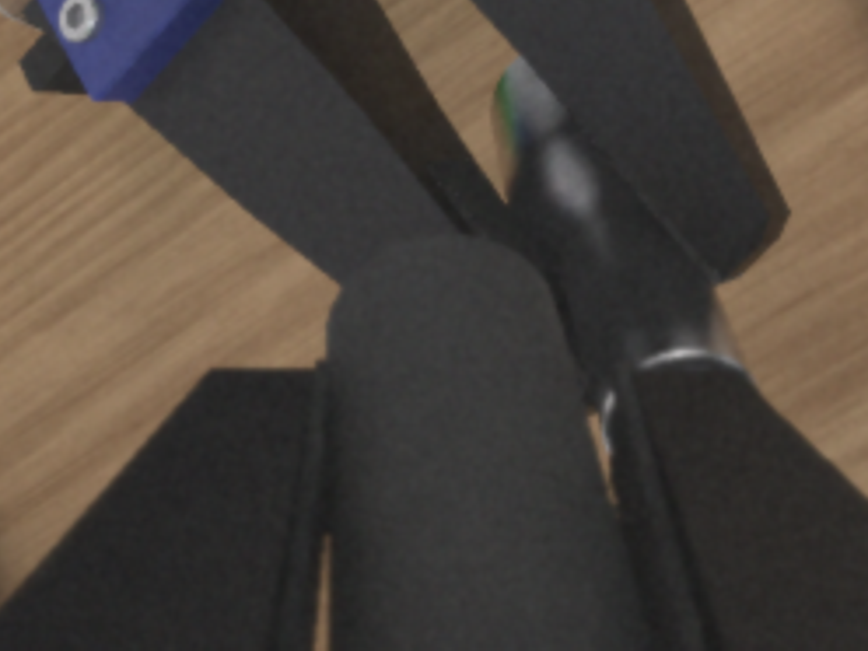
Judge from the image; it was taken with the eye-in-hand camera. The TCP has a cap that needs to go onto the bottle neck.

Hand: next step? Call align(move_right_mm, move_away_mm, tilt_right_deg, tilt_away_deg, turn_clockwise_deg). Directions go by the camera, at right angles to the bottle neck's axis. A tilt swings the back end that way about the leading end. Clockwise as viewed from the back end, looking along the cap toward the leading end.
align(17.2, 14.3, -2, -4, 0)
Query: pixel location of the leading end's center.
(441, 330)
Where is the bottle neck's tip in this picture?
(686, 424)
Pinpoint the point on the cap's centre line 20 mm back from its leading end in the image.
(478, 580)
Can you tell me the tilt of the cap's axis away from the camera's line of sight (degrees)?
43°
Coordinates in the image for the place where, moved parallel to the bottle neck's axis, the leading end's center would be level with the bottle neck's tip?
(440, 320)
